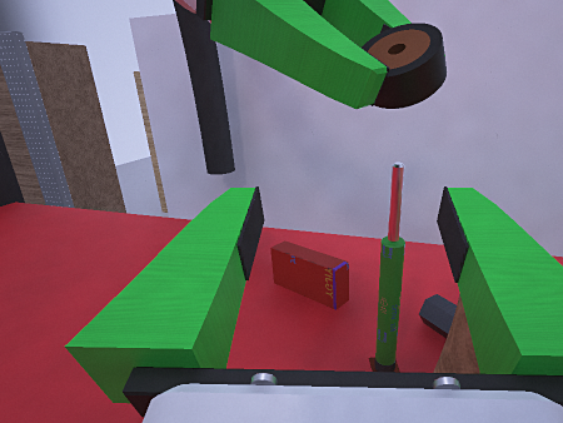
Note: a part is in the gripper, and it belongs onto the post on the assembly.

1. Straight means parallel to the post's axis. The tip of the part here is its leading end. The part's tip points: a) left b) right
b
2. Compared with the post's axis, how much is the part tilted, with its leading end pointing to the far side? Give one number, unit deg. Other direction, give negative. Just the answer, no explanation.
28
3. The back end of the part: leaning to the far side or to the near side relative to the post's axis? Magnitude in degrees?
Near side, 28°
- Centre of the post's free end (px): [398, 163]
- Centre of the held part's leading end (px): [404, 82]
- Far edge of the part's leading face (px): [401, 60]
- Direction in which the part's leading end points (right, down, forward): [0.34, 0.57, 0.75]
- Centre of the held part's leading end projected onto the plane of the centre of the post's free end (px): [399, 163]
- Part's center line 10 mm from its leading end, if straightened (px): [406, 55]
